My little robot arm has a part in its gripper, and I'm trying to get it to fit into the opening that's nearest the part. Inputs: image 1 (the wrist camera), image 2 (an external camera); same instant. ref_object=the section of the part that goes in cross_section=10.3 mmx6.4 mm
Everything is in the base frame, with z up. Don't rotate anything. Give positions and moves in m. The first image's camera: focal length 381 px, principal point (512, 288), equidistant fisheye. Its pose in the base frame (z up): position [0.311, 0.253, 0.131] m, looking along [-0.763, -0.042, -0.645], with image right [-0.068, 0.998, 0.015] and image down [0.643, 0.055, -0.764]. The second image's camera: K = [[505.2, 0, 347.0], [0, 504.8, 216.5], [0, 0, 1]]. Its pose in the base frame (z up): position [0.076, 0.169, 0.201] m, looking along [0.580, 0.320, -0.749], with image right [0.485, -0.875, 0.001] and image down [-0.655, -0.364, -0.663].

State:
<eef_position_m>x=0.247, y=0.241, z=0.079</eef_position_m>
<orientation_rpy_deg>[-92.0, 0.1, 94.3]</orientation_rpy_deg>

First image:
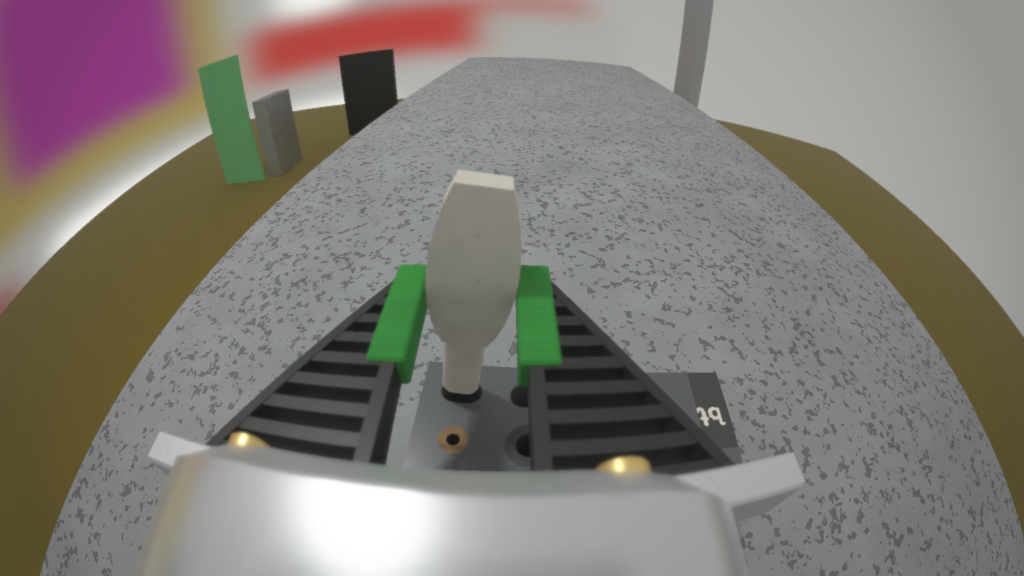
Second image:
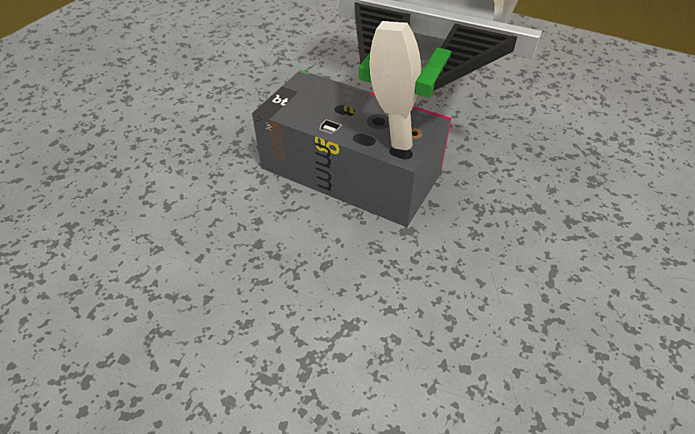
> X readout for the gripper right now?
0.247
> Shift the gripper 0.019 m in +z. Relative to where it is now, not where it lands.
x=0.000, y=0.000, z=0.019
